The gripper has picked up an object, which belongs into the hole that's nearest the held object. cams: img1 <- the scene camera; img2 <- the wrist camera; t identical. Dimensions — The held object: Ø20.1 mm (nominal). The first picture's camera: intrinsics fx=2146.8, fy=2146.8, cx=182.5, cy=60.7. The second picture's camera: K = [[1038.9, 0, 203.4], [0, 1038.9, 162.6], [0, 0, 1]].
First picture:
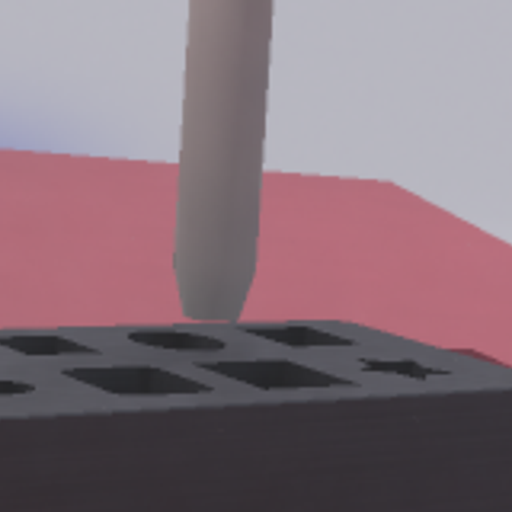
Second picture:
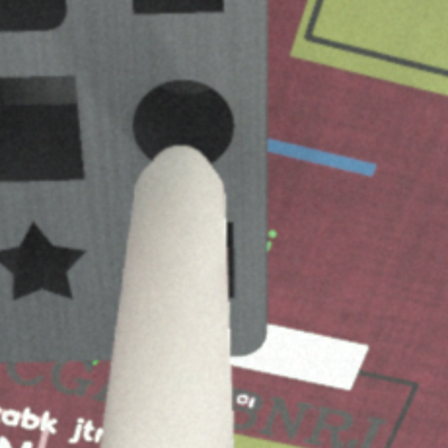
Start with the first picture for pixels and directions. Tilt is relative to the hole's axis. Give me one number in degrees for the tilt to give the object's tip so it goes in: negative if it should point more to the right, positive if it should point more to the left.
+2°
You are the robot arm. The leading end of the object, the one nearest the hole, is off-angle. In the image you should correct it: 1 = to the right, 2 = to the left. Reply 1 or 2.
2
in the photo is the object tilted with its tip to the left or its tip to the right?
right
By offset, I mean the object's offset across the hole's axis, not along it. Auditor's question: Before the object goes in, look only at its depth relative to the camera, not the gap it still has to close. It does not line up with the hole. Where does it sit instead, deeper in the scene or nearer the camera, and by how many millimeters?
Deeper in the scene, 4.7 mm
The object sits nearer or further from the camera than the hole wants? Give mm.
Further, 4.7 mm.
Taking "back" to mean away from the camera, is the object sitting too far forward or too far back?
too far back
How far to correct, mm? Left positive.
7.7 mm
